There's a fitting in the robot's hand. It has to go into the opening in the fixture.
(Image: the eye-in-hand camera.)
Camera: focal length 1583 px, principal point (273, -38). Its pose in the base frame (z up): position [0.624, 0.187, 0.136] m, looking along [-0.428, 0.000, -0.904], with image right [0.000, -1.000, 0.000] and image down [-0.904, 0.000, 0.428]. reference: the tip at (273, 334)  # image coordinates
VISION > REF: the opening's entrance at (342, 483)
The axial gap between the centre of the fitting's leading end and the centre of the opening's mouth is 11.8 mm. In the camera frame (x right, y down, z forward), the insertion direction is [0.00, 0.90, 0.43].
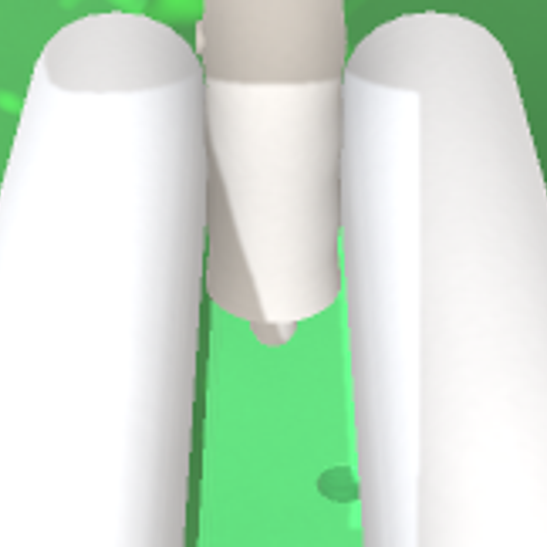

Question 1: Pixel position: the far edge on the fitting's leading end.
(274, 323)

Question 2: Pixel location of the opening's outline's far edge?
(342, 464)

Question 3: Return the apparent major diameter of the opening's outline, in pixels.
51

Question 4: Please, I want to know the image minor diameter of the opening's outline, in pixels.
37

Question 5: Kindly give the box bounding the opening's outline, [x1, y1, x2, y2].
[317, 465, 368, 501]

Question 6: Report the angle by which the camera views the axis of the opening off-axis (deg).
47

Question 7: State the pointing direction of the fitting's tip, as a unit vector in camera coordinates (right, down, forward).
[0.00, 0.90, 0.43]

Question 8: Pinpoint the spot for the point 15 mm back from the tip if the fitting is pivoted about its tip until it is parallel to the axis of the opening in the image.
(273, 164)

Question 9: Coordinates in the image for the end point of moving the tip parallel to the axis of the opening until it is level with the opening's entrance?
(273, 456)

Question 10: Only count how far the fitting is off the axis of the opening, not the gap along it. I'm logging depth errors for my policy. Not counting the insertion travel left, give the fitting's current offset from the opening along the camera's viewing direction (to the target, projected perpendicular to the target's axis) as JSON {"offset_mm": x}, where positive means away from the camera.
{"offset_mm": 2.8}

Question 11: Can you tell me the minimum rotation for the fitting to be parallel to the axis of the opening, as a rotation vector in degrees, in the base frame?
[0, 0, 0]

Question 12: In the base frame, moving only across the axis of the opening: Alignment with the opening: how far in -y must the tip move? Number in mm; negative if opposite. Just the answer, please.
5.3

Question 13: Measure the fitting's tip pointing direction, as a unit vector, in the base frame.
[-1.00, 0.00, 0.00]

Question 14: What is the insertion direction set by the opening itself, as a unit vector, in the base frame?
[-1.00, 0.00, 0.00]

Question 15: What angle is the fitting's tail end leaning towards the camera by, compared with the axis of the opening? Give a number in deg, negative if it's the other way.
0
